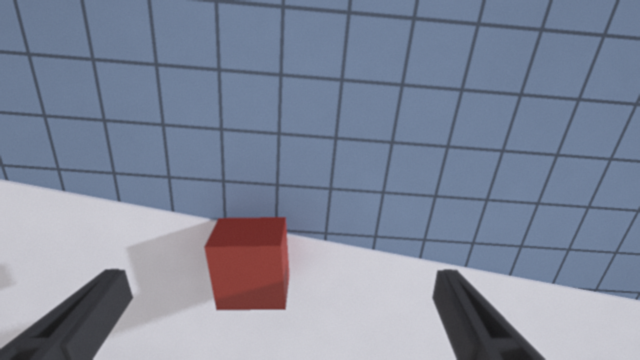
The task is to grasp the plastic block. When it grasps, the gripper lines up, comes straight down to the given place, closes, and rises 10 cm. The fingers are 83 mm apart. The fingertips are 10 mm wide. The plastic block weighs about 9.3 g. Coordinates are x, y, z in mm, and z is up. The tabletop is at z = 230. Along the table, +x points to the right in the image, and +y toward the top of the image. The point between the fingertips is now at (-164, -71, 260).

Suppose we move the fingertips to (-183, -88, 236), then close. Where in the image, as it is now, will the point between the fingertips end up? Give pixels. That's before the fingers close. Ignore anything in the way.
(238, 273)

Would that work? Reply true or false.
true
